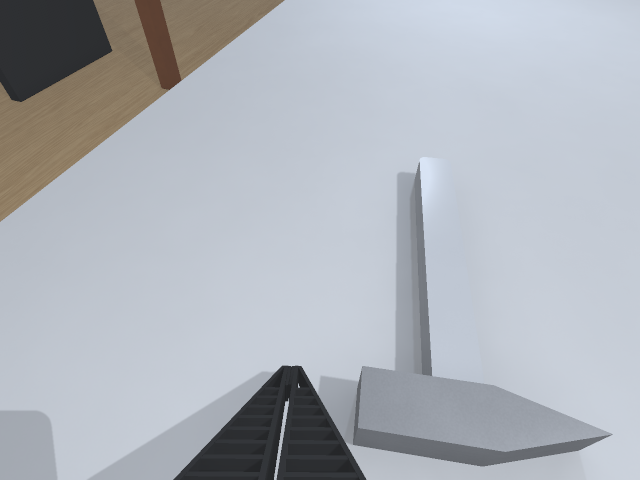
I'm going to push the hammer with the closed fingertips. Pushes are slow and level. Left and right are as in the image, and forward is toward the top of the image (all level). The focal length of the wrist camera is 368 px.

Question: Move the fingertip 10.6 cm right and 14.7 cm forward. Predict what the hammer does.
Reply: It slides, and turns clockwise by about 15° (seen from above).

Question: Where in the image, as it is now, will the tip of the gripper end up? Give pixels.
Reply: (456, 164)

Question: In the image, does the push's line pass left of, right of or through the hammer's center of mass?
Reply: Left of it

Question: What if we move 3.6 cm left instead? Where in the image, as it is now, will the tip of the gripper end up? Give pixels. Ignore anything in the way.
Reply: (204, 373)

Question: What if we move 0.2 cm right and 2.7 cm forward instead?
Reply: (298, 317)
